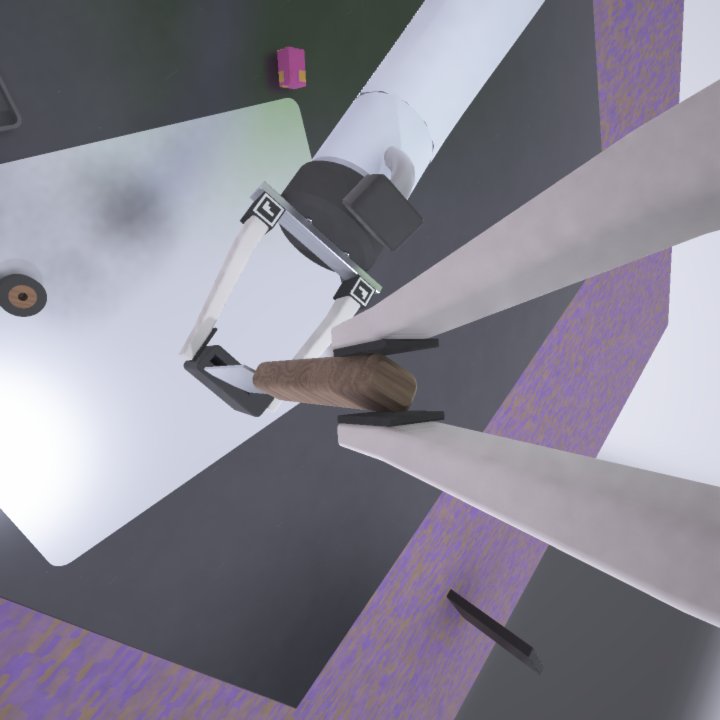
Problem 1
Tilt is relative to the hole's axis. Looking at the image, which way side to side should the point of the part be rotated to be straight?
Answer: Right
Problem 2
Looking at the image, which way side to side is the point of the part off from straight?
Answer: Left
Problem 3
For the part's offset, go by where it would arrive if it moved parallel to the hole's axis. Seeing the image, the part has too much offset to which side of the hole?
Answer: The left
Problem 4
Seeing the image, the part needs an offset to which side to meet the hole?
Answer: The right
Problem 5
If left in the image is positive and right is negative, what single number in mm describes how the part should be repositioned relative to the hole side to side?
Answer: -11.5 mm
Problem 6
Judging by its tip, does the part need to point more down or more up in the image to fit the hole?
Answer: up
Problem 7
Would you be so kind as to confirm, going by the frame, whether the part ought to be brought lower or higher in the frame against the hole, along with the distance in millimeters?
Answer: Higher, 2.1 mm
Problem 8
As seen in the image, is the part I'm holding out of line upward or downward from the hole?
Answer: downward
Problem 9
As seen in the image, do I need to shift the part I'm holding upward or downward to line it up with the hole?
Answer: upward
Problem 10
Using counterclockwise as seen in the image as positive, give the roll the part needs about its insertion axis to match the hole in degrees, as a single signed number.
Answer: -13.3
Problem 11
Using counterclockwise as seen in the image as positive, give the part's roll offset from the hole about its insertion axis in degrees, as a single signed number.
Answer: 13.3
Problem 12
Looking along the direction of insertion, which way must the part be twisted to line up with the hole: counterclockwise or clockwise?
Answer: clockwise
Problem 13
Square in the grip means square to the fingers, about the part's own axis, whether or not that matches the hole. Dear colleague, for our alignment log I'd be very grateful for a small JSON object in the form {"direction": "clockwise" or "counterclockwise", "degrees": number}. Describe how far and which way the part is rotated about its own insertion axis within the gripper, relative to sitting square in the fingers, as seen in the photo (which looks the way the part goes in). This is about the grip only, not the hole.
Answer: {"direction": "clockwise", "degrees": 29.7}
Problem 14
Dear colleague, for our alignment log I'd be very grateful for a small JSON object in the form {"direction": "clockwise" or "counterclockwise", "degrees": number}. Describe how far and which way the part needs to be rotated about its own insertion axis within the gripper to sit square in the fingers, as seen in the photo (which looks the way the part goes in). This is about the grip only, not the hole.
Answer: {"direction": "counterclockwise", "degrees": 29.7}
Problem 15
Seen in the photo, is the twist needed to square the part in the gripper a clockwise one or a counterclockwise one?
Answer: It's a counterclockwise twist.
